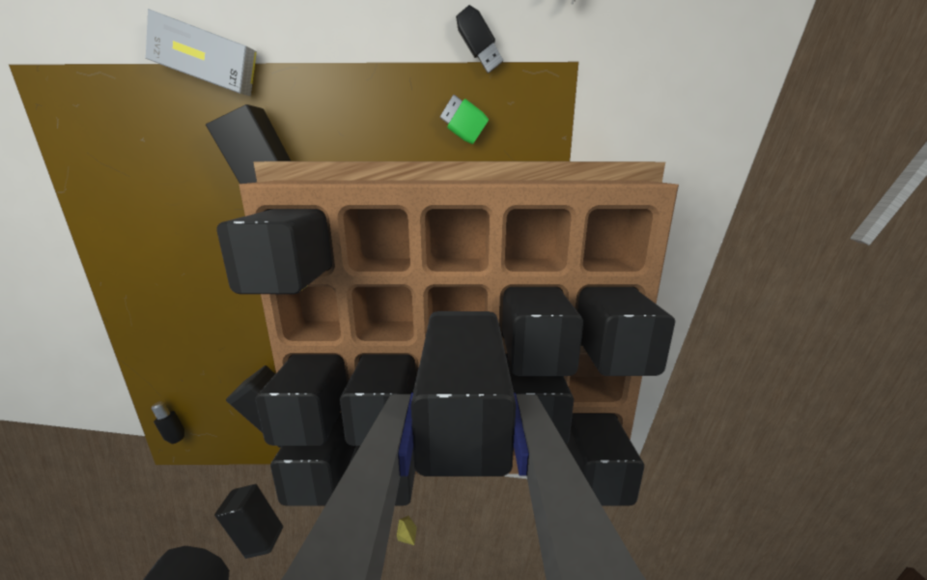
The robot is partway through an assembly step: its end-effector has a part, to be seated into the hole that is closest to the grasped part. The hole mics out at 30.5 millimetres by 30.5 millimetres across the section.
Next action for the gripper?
Shift the part 3 mm left. Then guide it straight in.
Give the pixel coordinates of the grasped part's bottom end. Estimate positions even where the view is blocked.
(463, 341)
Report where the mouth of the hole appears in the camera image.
(457, 316)
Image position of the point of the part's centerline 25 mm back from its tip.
(463, 372)
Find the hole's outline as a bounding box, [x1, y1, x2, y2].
[426, 287, 488, 342]
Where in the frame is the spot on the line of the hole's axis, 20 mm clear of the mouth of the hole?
(457, 333)
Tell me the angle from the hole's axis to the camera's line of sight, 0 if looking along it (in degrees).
24
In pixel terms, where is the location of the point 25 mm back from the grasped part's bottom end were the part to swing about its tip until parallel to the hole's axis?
(463, 372)
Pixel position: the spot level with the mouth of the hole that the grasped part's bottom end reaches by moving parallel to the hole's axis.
(463, 316)
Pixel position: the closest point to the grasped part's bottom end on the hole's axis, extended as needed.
(456, 341)
